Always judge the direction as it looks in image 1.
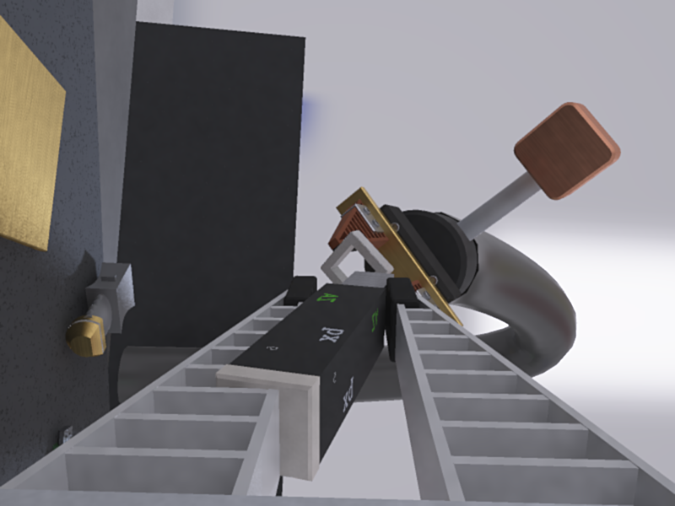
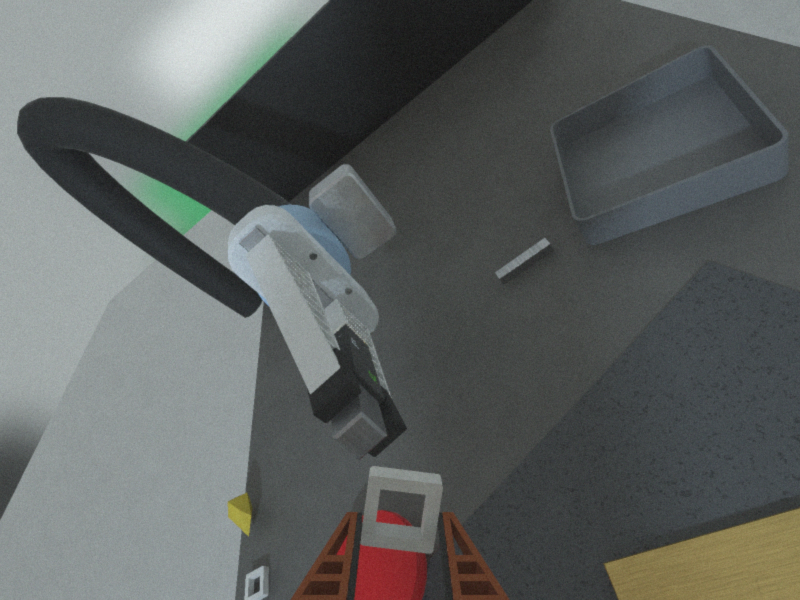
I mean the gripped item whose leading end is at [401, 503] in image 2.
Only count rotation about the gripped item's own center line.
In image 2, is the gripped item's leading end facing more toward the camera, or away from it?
Away
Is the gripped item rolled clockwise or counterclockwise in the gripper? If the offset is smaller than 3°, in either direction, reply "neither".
Counterclockwise
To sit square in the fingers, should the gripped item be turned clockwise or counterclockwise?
Clockwise
